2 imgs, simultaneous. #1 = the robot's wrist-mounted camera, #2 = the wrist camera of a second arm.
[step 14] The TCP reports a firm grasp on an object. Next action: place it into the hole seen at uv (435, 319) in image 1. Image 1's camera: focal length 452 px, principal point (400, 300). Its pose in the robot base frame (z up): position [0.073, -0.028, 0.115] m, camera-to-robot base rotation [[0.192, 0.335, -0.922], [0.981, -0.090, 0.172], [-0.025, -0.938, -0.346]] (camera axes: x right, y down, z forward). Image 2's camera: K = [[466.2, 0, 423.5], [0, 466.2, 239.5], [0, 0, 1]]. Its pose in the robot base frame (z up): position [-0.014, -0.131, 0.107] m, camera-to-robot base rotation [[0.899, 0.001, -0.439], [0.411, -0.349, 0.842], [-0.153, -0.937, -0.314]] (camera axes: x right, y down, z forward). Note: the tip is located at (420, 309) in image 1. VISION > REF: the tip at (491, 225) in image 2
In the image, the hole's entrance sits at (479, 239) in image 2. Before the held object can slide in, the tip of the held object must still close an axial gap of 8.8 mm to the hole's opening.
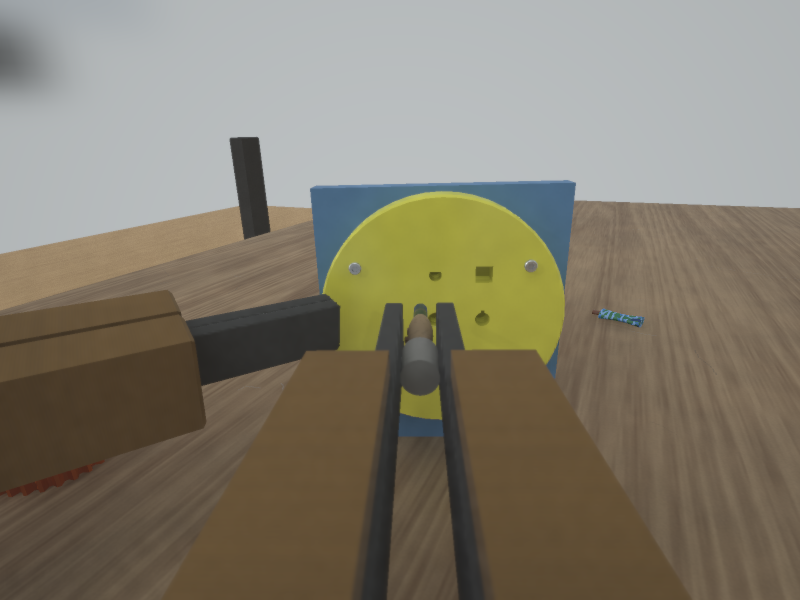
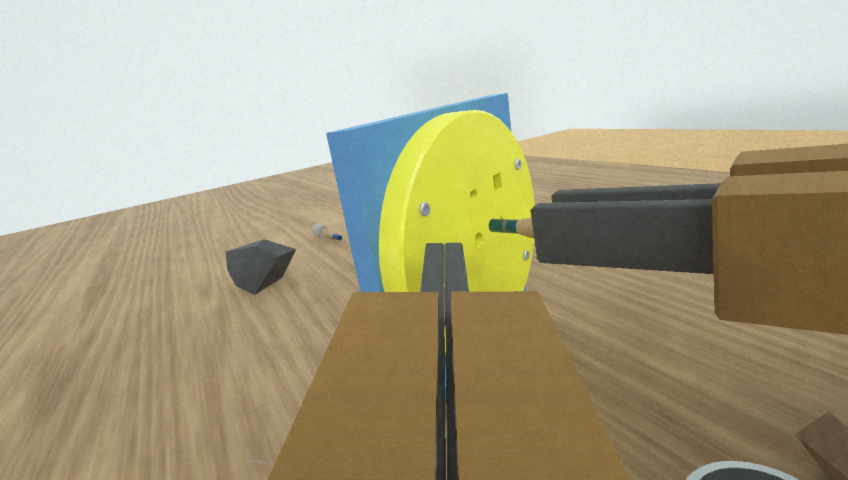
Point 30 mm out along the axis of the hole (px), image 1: (439, 360)
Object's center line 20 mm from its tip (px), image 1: (420, 334)
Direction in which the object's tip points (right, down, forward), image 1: [0.05, -0.33, 0.94]
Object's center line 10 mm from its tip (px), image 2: (520, 226)
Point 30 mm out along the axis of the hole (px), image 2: (564, 247)
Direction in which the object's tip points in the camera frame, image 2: [-0.77, -0.07, 0.63]
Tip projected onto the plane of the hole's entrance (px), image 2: (468, 223)
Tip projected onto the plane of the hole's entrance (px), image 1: (420, 299)

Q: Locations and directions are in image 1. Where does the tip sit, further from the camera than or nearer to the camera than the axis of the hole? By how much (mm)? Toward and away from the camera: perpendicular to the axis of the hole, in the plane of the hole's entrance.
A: 7.6 mm nearer

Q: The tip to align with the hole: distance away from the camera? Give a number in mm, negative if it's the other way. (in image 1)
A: 7.6

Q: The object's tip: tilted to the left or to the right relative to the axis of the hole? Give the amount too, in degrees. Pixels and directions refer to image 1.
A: 0.5° right
